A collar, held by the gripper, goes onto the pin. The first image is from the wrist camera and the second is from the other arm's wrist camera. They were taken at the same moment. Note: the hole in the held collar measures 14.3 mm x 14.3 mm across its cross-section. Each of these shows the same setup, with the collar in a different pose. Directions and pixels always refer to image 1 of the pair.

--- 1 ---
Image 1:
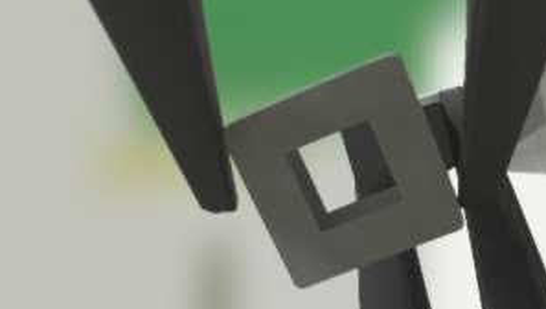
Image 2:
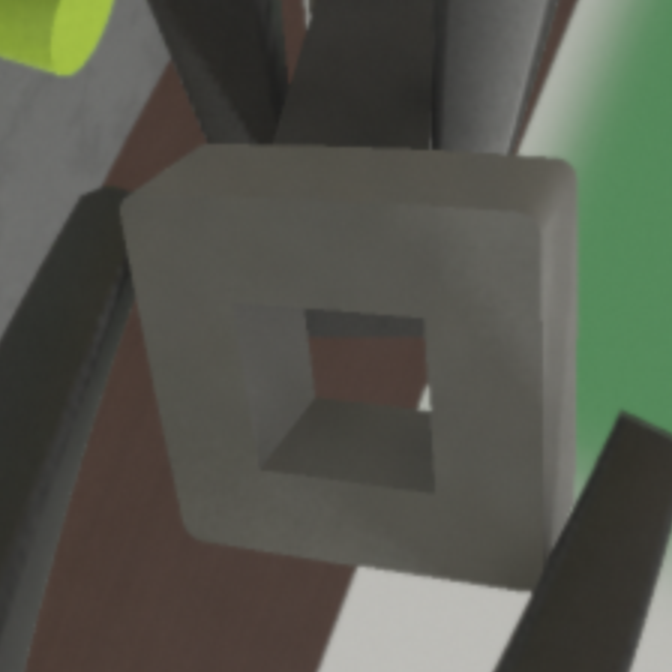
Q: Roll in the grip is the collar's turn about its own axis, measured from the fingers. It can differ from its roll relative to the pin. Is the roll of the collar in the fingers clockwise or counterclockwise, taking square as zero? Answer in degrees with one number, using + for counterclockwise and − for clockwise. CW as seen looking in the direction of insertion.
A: +21
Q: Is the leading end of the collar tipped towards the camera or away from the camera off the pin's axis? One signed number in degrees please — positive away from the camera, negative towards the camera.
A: +16
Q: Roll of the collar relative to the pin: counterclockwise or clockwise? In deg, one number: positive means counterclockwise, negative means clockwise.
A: +5
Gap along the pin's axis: 6.7 mm

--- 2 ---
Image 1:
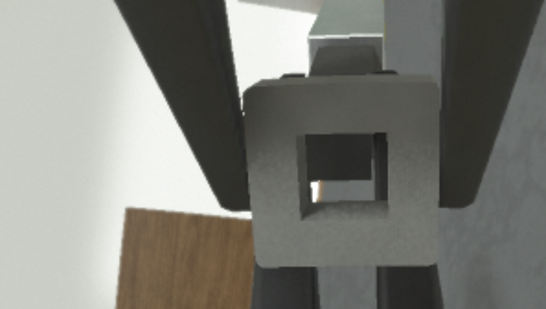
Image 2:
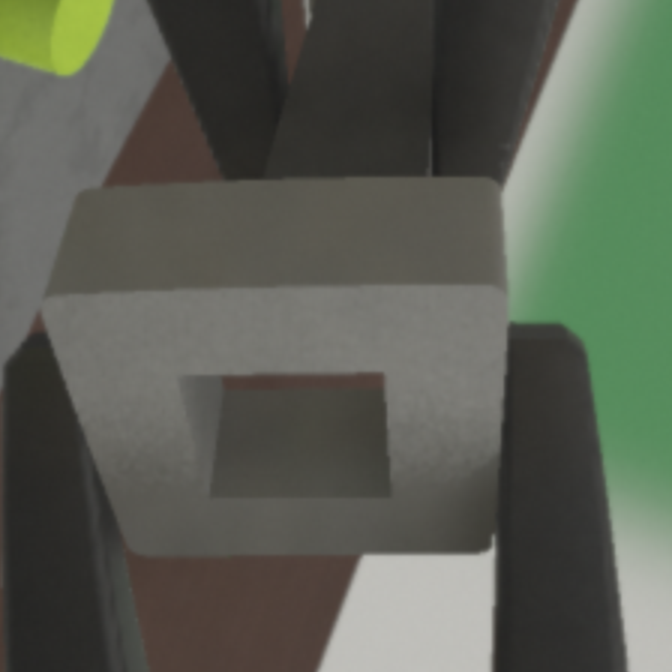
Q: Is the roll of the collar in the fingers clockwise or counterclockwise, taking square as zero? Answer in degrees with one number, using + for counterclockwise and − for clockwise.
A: 0
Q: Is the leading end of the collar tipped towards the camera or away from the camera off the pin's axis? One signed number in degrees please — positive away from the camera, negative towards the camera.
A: +8
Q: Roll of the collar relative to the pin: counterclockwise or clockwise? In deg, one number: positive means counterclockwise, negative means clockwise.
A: 0
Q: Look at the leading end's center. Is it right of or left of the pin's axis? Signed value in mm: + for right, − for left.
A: +2.8
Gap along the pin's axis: 7.7 mm

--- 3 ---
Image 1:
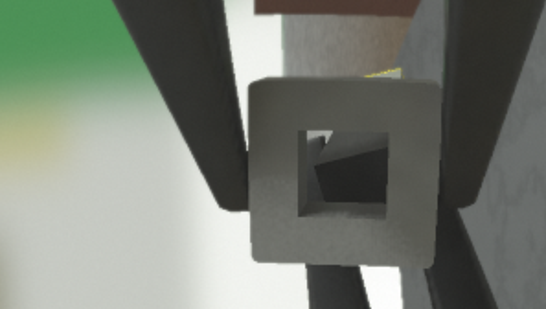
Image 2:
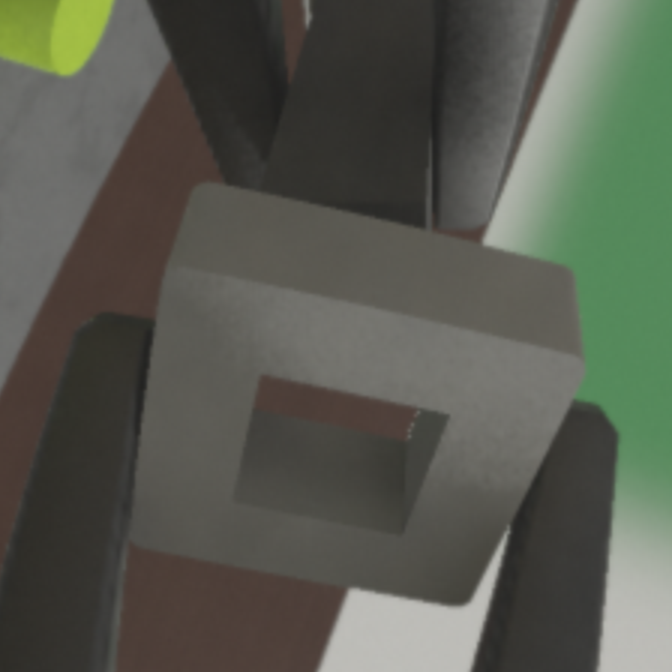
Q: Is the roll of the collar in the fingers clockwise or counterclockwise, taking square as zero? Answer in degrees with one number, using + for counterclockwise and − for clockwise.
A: -3
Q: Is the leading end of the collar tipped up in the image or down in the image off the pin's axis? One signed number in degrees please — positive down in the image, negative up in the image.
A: +2
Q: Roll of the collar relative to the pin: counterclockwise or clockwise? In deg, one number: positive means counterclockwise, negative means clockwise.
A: -16
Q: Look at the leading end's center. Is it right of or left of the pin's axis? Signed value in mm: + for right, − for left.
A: -1.8
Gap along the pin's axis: 4.3 mm

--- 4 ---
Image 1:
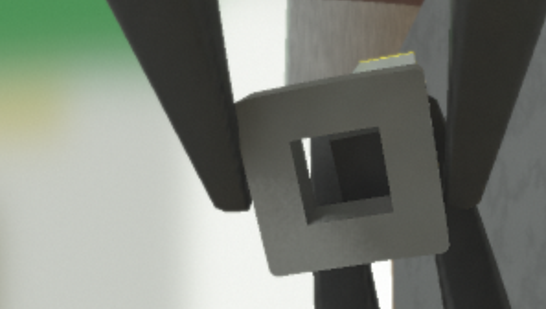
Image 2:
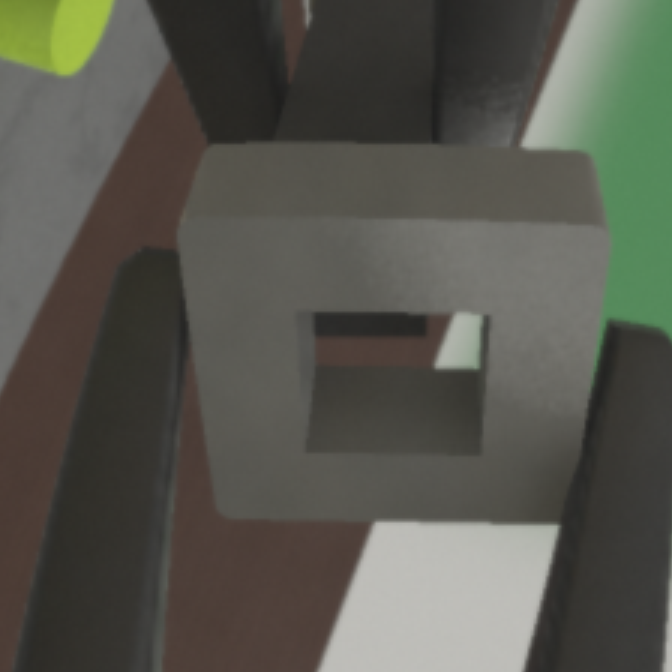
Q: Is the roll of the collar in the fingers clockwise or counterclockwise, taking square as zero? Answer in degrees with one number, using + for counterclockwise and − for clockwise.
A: +9
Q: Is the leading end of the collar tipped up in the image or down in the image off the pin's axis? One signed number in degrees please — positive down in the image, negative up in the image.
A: 0
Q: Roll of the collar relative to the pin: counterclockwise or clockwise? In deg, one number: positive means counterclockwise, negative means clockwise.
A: -2
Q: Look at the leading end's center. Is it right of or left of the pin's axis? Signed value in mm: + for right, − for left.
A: -4.8
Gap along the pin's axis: 0.5 mm
